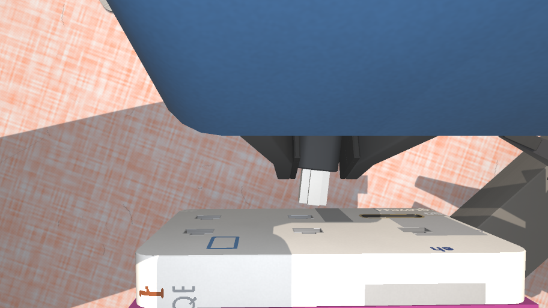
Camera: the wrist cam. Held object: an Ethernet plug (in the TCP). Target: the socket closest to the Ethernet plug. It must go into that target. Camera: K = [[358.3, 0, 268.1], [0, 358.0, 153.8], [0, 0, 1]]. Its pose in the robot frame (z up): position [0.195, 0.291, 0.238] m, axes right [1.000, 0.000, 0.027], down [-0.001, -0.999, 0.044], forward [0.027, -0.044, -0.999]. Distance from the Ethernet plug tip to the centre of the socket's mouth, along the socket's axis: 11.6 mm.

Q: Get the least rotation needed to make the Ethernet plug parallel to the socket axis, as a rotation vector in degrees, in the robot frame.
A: [0, 0, 6]

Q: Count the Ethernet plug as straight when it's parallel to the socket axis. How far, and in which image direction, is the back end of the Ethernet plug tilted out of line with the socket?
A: 6° to the right

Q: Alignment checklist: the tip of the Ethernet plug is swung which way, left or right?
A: left

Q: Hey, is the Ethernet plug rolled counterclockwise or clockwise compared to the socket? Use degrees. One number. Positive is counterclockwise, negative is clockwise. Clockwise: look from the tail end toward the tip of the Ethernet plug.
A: -2

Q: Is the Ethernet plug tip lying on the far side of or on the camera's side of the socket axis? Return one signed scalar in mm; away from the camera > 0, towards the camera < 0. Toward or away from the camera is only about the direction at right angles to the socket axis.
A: 1.5

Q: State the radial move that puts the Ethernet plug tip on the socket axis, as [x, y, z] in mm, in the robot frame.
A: [-1.8, 0.0, 1.3]

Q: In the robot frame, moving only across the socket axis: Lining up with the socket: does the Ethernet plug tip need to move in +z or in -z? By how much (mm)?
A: +z, 1.3 mm

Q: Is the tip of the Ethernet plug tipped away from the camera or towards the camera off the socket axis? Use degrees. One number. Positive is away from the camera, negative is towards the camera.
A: -1

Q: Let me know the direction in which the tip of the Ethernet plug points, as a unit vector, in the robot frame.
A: [-0.11, -0.99, 0.00]

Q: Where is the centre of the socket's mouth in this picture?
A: (307, 230)

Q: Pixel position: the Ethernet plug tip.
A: (311, 203)

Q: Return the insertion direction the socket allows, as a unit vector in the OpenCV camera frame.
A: [0.00, 1.00, 0.04]

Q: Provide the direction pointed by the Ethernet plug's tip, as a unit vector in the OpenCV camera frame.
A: [-0.11, 0.99, 0.04]

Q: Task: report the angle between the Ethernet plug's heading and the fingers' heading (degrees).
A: 68 degrees

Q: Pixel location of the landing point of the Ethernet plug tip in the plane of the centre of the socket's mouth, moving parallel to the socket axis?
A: (311, 229)

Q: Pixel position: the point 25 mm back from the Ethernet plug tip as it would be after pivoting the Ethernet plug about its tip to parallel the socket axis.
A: (312, 145)
